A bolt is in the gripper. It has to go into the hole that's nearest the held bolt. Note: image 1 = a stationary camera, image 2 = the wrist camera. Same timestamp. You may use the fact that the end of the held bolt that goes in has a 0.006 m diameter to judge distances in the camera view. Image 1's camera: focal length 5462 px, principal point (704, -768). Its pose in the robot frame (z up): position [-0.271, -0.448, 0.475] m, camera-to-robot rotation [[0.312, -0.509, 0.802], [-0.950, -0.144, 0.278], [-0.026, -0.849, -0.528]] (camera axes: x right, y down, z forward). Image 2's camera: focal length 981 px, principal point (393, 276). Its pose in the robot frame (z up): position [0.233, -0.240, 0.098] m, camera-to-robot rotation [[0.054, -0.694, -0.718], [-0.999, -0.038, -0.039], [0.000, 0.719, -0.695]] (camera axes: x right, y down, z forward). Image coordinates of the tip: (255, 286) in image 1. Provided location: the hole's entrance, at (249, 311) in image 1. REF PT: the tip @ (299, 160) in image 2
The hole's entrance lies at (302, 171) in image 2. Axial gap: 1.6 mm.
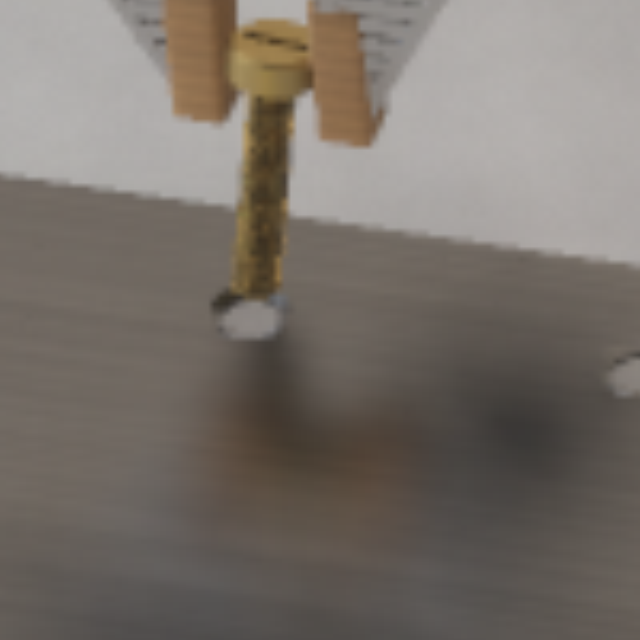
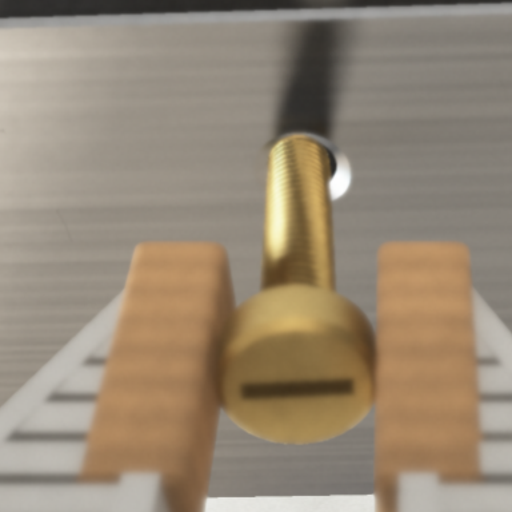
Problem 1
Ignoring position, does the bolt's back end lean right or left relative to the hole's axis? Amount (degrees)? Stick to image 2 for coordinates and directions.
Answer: Right, 3°

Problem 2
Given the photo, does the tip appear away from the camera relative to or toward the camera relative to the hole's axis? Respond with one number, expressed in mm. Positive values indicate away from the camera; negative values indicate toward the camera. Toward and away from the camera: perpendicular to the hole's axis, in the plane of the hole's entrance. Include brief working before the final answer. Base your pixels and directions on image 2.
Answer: Image 2: tip at (299, 160), hole at (302, 171)
Image 1: tip at (255, 286), hole at (249, 311)
Let g be the gap along the axis, d the offset away from image 2's camera, and s the offset to the right in image 2
s ≈ -0.4 mm
In image 2 it looks -1.0 mm out along the axis: 0.65 g + 0.76 d = -1.0
In image 1 it looks 2.8 mm out along the axis: 0.73 g - 0.58 d - 0.35 s = 2.8
Solving: g = 1.5 mm, d = -2.6 mm
So: -2.6

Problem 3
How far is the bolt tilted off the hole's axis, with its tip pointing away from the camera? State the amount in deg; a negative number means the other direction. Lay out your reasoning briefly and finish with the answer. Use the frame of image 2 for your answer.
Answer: If it were straight, the bolt would be seen about 40° from end-on
It's seen about 28° from end-on
Its back end leans 40 - 28 = 12° toward the camera, so its tip points away from the camera
So: 12
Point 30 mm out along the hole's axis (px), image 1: (231, 119)
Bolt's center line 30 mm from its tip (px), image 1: (273, 69)
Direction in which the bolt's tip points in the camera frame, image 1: [-0.10, 0.92, 0.37]
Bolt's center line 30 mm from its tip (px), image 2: (297, 354)
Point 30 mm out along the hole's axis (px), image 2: (277, 416)
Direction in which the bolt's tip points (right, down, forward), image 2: [-0.08, -0.56, 0.82]
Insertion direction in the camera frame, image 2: [0.00, -0.72, 0.69]
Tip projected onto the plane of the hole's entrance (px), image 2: (300, 150)
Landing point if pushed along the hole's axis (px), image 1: (256, 296)
